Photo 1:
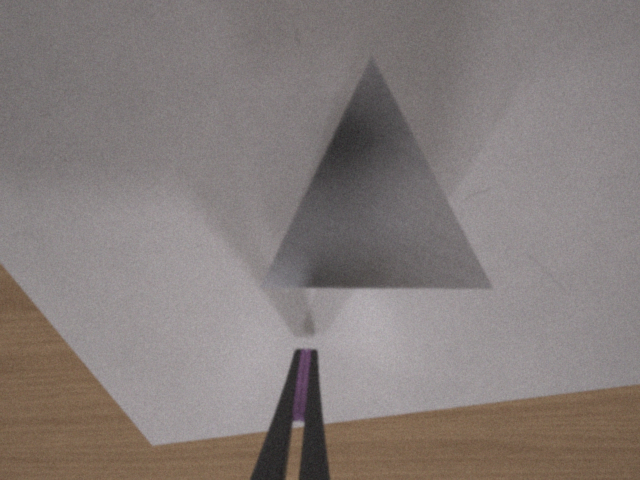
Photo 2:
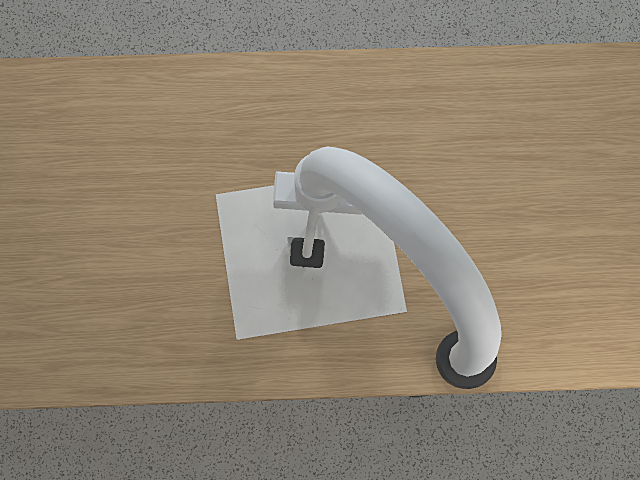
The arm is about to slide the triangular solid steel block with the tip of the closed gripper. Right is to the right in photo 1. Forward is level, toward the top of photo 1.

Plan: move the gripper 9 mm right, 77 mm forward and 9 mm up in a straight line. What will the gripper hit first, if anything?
The triangular solid steel block
